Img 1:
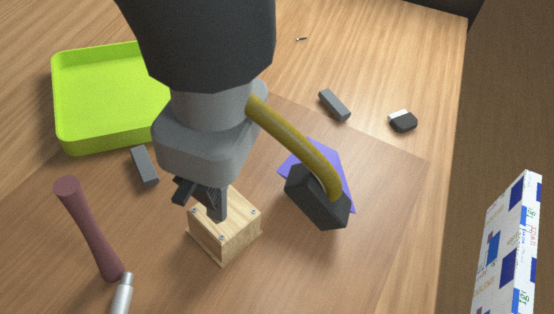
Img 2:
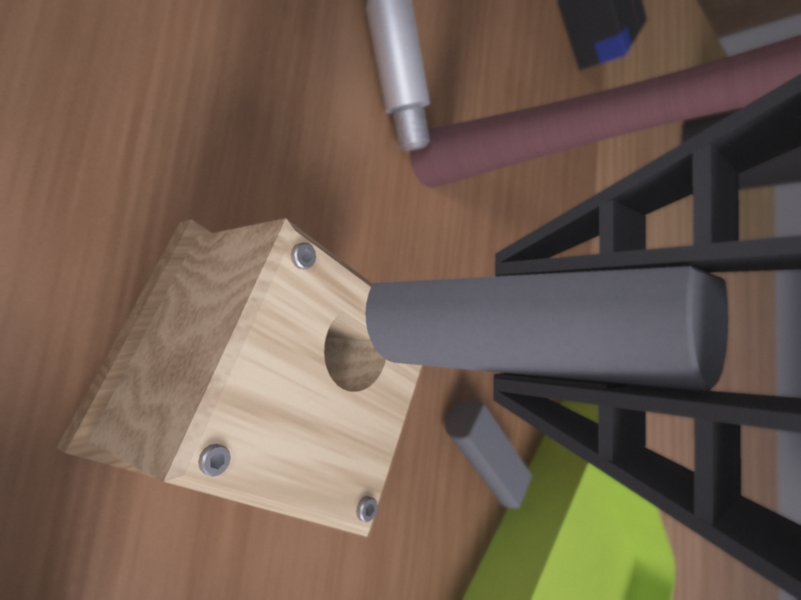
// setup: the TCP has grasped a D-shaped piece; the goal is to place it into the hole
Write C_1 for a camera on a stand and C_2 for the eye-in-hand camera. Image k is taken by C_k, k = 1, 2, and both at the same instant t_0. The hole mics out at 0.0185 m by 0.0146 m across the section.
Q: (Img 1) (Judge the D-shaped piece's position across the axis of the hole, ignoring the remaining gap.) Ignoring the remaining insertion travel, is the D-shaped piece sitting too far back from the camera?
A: No.

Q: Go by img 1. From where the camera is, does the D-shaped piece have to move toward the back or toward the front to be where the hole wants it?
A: back

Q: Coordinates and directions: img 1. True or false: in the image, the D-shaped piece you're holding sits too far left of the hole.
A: False

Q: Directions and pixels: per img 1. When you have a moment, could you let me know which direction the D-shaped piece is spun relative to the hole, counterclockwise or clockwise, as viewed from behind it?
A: Counterclockwise

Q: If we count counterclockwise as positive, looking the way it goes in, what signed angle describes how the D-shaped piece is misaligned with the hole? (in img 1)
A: 25°
